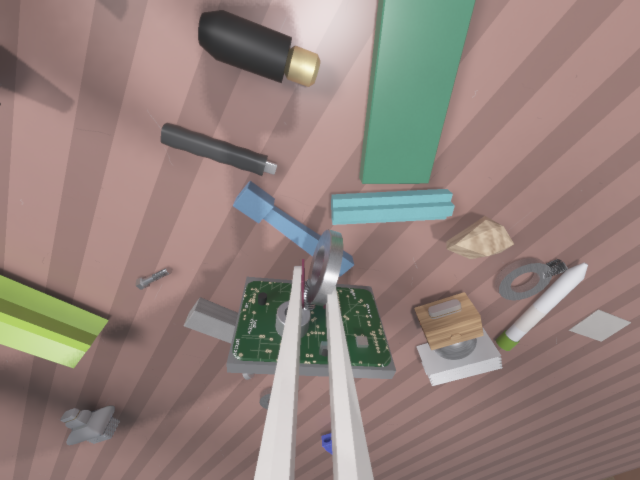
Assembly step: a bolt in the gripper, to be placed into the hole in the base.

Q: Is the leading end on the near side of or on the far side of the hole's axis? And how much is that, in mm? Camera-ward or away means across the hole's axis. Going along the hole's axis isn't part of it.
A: 4.1 mm to the near side
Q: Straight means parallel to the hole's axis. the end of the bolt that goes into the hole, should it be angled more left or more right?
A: right
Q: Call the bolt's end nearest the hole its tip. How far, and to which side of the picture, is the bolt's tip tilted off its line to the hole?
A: 10° to the left
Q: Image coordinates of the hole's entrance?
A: (294, 312)
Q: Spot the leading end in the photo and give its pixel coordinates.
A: (306, 303)
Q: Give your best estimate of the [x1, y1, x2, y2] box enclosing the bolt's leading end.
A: [298, 296, 315, 310]
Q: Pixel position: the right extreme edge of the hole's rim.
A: (303, 314)
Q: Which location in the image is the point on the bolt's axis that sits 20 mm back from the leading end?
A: (318, 277)
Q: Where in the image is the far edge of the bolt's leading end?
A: (307, 297)
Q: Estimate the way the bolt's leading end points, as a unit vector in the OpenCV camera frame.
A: [-0.31, 0.79, 0.53]
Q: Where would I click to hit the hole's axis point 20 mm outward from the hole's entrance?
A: (297, 287)
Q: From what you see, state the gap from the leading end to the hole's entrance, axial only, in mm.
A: 13.5
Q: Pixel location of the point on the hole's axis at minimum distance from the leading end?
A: (296, 296)
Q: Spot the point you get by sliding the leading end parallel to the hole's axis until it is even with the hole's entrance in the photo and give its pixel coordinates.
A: (303, 320)
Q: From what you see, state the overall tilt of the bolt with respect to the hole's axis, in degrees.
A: 10
